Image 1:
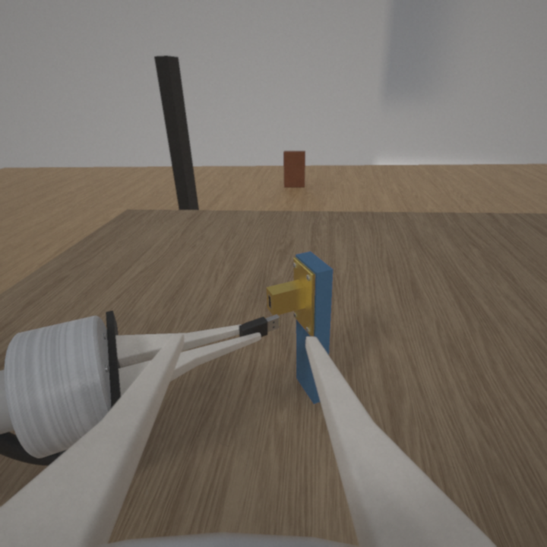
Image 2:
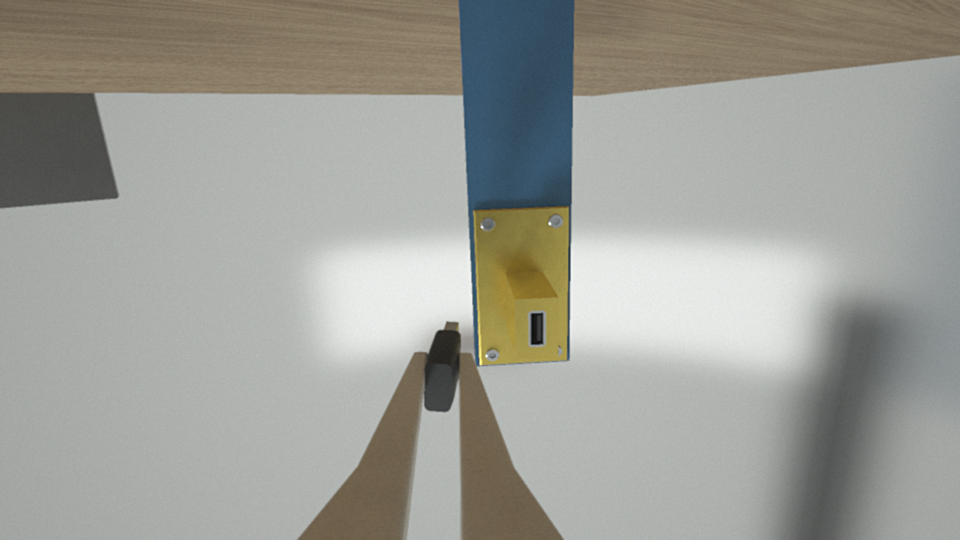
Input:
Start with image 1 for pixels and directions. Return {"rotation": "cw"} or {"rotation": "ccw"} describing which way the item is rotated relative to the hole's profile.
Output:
{"rotation": "cw"}
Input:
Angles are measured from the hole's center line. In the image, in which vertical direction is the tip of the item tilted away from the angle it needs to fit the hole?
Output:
Up
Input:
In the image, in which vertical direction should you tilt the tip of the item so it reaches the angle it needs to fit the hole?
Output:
Down
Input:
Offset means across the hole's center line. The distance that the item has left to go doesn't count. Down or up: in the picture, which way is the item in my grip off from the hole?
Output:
down
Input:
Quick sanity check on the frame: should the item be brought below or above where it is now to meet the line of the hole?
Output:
Above
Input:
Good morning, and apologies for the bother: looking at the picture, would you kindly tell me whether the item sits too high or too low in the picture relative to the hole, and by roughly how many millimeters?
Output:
Too low, by 18.2 mm
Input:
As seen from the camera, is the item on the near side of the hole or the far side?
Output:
near
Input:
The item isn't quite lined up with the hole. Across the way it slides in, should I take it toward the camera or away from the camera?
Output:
away
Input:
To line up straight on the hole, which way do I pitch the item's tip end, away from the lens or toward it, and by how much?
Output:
Toward the lens, 5°
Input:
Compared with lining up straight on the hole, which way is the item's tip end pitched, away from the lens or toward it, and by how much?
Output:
Away from the lens, 5°
